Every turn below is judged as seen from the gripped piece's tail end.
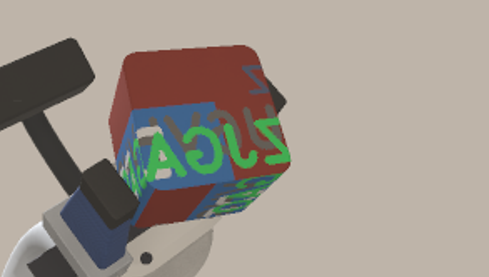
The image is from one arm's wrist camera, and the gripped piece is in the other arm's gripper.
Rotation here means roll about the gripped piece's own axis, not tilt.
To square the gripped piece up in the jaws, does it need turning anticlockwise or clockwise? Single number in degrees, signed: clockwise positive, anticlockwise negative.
26.0
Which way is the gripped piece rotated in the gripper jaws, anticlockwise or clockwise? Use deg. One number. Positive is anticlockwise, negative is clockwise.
26.0
